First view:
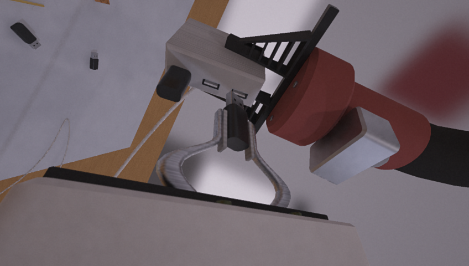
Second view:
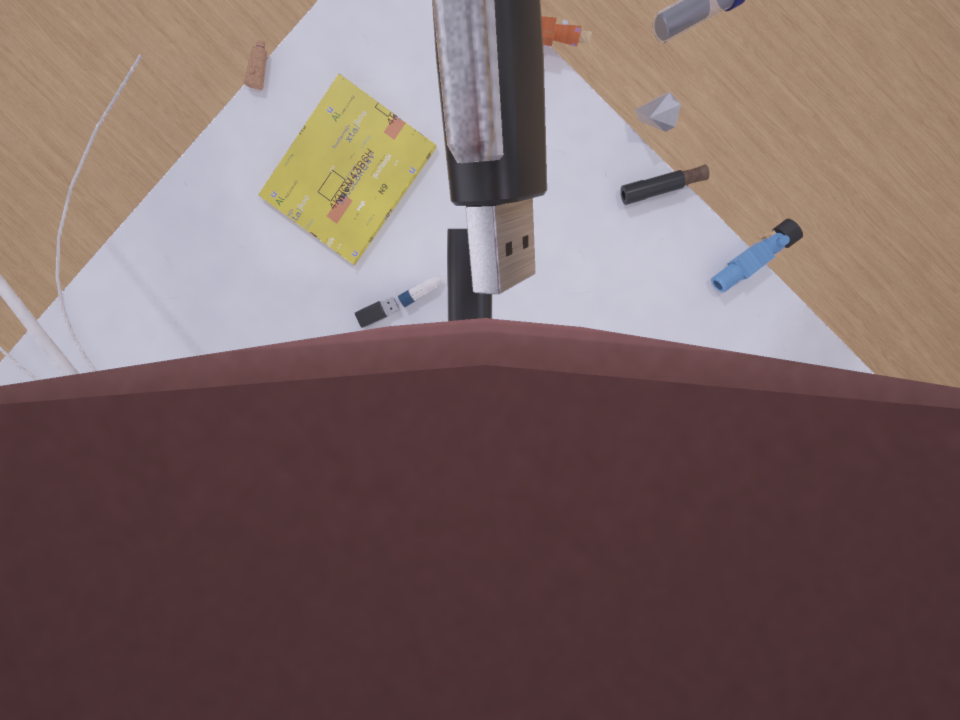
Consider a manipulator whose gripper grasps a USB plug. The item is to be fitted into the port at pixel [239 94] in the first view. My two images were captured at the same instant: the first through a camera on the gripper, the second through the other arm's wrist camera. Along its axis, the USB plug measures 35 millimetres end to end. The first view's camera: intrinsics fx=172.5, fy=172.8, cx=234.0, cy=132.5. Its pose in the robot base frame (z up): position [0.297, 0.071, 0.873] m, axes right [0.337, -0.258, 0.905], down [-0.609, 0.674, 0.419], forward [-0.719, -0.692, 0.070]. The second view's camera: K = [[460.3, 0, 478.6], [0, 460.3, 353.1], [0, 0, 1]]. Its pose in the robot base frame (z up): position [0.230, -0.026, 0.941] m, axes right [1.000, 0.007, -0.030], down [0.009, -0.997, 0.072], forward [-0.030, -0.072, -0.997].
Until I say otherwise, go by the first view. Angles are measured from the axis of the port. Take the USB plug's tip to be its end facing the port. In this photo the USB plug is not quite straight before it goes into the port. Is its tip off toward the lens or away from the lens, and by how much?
Toward the lens, 6.6°
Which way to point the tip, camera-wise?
Away from the camera.
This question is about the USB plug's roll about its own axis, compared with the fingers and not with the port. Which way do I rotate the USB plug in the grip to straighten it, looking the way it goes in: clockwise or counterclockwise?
counterclockwise
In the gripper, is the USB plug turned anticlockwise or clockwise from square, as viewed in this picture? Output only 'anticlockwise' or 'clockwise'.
clockwise
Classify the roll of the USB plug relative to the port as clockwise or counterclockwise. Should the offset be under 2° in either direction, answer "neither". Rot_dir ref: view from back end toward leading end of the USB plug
clockwise
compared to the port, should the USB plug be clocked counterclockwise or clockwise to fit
counterclockwise
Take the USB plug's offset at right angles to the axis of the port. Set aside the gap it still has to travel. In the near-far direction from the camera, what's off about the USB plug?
It's too near the camera.
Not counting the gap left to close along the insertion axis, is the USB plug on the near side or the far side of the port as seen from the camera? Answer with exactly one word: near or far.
near
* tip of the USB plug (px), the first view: [234, 97]
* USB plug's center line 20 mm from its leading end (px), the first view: [235, 122]
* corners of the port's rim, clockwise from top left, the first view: [232, 88], [248, 94], [245, 99], [230, 94]
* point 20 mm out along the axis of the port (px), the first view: [236, 112]
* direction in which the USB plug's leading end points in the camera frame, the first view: [-0.02, -0.82, 0.57]
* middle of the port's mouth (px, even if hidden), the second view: [461, 383]
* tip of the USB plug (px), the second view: [506, 283]
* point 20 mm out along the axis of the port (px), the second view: [460, 246]
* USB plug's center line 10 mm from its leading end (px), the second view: [501, 214]
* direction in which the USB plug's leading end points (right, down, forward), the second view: [0.08, 0.92, 0.38]
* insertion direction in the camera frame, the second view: [0.00, 0.97, 0.24]
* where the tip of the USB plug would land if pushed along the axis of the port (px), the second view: [504, 376]
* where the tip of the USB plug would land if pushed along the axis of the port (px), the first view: [236, 84]
